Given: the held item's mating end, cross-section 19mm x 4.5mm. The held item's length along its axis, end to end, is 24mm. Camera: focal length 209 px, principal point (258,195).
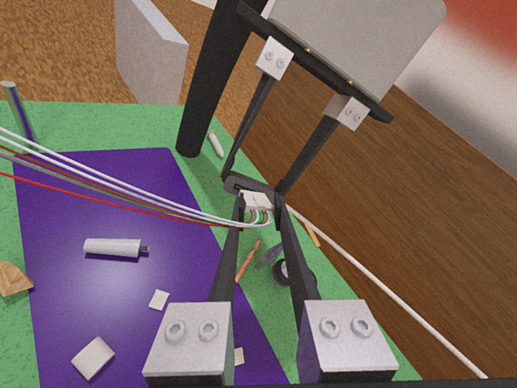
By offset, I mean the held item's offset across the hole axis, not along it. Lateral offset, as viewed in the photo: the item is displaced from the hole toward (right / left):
Right
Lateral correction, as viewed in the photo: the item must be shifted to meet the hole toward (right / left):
Left
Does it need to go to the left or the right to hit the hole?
left
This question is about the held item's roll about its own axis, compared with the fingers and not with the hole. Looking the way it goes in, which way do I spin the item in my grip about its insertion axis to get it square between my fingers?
Counterclockwise
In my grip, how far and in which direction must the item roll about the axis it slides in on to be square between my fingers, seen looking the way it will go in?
17° counterclockwise
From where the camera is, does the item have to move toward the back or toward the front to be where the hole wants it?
back
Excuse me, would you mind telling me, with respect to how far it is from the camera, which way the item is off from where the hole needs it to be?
Too near the camera
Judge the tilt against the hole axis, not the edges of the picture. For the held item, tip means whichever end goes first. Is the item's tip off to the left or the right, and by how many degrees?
The left, 7°
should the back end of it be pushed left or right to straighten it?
left
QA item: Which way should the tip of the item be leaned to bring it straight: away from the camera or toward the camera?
The tip should be leaned 7° away from the camera.
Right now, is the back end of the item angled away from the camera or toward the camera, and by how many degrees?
Away from the camera, 7 degrees
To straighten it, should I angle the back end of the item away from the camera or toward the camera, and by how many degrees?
Toward the camera, 7 degrees
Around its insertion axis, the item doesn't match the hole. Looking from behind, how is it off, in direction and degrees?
Counter-clockwise by 9°
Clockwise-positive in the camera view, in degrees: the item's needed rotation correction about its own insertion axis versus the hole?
9°
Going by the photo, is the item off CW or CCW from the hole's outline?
It's off 9° CCW.
